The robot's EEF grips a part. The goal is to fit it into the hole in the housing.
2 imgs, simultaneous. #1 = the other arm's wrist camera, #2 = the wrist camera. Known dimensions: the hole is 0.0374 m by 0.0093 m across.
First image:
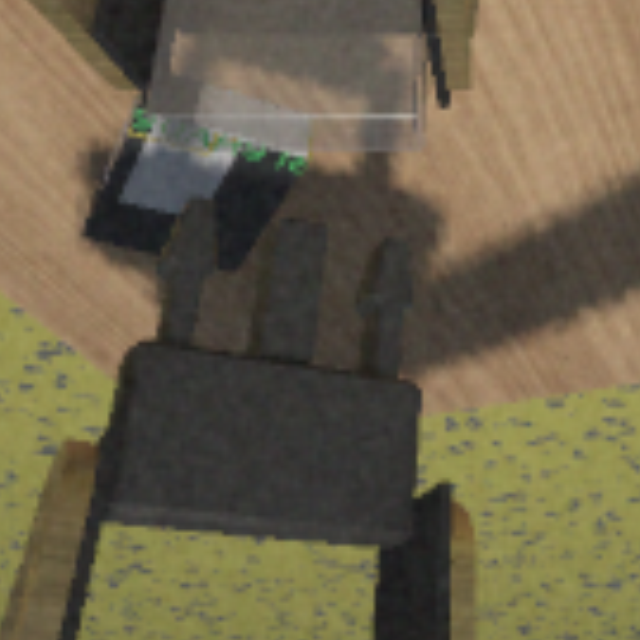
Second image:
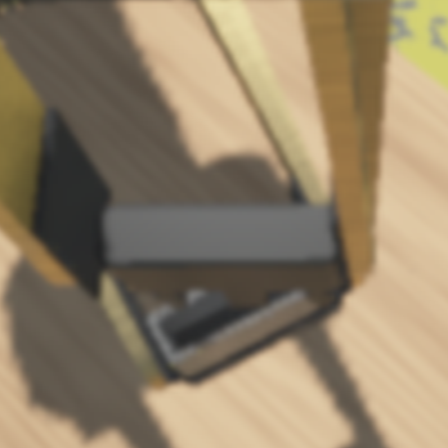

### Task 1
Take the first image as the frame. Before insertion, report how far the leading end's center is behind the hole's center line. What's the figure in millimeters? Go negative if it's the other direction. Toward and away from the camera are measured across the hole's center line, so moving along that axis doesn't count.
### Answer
1.7
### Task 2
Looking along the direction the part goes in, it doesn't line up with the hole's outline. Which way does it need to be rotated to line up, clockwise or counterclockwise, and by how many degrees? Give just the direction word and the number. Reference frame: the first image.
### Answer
counterclockwise 28
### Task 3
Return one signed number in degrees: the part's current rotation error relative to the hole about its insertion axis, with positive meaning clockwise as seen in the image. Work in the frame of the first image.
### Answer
28
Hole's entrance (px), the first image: (288, 134)
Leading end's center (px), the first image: (296, 228)
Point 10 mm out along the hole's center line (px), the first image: (282, 197)
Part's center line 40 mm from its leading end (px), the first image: (257, 524)
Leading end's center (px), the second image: (250, 288)
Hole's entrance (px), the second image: (243, 297)
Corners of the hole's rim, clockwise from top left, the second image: (154, 319), (310, 239), (330, 275), (173, 357)
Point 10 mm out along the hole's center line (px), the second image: (238, 287)
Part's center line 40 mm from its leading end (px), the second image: (220, 235)
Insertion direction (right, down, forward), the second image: [-0.10, 0.22, 0.97]
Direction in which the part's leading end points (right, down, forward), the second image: [-0.06, 0.24, 0.97]
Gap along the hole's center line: 14.0 mm
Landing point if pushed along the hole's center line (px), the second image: (256, 301)
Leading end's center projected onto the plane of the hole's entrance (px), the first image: (304, 141)
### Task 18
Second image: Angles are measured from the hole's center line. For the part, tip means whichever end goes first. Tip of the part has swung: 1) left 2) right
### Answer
2
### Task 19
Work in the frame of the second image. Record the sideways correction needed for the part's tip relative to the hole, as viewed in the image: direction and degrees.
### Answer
Left, 2°
